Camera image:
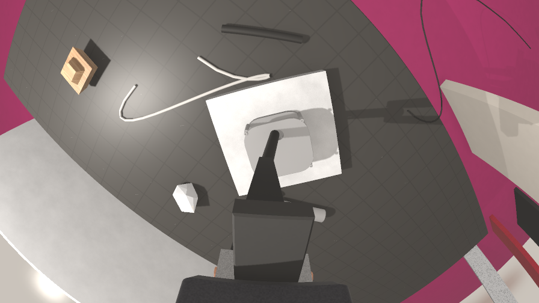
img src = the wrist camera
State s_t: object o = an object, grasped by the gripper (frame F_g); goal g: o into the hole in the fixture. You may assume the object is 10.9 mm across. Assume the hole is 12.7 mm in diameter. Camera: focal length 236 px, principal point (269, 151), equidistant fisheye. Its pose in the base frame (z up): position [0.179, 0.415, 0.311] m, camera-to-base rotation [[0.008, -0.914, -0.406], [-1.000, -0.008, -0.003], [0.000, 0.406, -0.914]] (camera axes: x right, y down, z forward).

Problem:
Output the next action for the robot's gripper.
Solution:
Swing the object's rear end 6° right, pivoting on its tip. Move the object 3.8 mm right and 1.3 mm farther from the camera. Then push it straight in.
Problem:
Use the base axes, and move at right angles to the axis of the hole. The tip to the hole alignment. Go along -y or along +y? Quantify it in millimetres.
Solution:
-y, 3.9 mm
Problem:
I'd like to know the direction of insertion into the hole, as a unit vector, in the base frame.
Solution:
[0.00, 0.00, -1.00]
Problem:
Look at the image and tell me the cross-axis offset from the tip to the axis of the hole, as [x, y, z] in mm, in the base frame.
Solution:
[-1.0, -3.9, 0.0]
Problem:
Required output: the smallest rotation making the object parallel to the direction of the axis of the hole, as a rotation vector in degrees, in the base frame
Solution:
[6, -1, 0]
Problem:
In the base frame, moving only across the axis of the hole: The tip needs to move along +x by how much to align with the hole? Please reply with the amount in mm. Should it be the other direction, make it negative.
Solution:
-1.0
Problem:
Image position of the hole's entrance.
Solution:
(278, 135)
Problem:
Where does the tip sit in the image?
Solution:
(274, 134)
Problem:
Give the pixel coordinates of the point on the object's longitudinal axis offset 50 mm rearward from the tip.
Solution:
(269, 151)
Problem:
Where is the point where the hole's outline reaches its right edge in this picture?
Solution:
(283, 134)
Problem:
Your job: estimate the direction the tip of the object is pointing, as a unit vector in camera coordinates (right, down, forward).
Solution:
[0.11, -0.39, 0.91]
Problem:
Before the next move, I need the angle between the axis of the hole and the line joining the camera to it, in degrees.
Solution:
20°
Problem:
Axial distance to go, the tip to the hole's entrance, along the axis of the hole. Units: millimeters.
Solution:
Unclear from this far: roughly 0 to 13 mm. A closer look would help.
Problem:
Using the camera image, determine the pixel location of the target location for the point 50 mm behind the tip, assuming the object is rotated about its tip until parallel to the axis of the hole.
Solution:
(275, 152)
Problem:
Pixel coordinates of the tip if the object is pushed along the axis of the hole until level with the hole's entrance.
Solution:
(274, 134)
